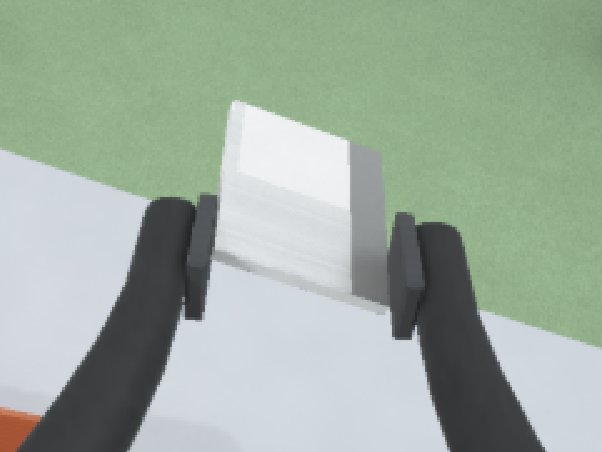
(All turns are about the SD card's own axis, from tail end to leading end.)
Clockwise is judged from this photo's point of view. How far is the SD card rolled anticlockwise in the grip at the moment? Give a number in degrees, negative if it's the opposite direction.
-17.4
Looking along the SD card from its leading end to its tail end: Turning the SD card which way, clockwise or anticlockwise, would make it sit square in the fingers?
Clockwise
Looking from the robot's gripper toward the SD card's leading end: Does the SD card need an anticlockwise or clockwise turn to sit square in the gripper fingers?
Anticlockwise
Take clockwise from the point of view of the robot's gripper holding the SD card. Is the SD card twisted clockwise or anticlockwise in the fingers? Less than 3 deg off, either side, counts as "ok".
Clockwise
